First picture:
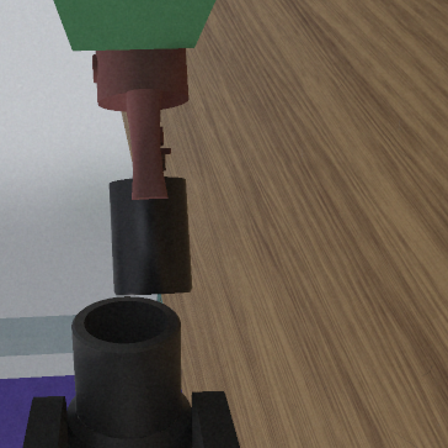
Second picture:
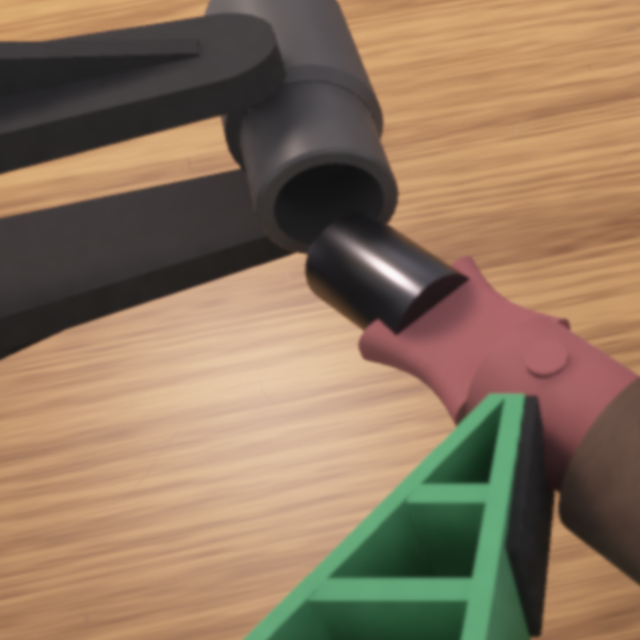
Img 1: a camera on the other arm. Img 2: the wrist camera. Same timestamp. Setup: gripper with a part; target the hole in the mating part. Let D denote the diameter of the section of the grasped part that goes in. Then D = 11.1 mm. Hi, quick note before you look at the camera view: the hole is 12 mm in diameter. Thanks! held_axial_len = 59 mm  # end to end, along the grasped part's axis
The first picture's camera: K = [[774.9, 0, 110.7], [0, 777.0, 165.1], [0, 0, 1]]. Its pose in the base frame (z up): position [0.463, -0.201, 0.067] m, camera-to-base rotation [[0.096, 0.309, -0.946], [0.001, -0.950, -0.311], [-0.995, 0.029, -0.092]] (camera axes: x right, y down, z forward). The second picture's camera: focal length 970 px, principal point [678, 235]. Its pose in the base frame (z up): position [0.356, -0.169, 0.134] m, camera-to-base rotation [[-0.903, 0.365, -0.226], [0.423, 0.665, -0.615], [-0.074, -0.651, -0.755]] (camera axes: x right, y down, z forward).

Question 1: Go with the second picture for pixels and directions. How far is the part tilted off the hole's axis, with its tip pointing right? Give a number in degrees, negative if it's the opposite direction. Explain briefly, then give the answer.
Tip at [345, 254]
30 mm back along its center line: [533, 386]
If it were straight, that would be at [408, 463]
The difference has a component of 142.1 px right
At about 10.64 px/mm, that's 142.1 / 10.64 = 13.4 mm
Its tail end leans asin(13.4 / 30) = 27° that way, so its tip points left
Final answer: -27
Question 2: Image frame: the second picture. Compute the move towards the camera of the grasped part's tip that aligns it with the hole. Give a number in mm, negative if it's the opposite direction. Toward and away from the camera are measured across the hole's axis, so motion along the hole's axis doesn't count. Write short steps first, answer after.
The second picture: tip at [345, 254], hole at [330, 205]
The first picture: tip at [153, 293], hole at [125, 321]
Let g be the gap along the axis, d the offset away from the second picture's camera, and s the offset to the right in the second picture
s ≈ 0.0 mm
In the second picture it looks 5.8 mm out along the axis: 0.64 g + 0.77 d = 5.8
In the first picture it looks 3.7 mm out along the axis: 0.87 g - 0.01 d + 0.49 s = 3.7
Solving: g = 4.3 mm, d = 4.0 mm
Final answer: 4.0
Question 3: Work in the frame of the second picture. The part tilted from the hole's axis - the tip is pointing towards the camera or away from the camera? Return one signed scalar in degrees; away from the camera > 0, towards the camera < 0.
2
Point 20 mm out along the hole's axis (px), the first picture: [121, 189]
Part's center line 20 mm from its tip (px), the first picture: [145, 153]
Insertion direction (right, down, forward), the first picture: [0.04, 0.95, 0.31]
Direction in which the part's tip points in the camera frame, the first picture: [0.05, 0.99, -0.14]
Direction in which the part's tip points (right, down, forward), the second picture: [-0.78, -0.43, 0.45]
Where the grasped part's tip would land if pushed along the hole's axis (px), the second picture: [338, 230]
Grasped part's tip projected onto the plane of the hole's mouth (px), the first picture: [153, 320]
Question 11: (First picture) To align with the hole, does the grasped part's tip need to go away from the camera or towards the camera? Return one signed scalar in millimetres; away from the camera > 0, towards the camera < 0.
0.0
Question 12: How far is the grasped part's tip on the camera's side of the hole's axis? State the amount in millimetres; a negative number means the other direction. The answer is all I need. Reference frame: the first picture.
0.0
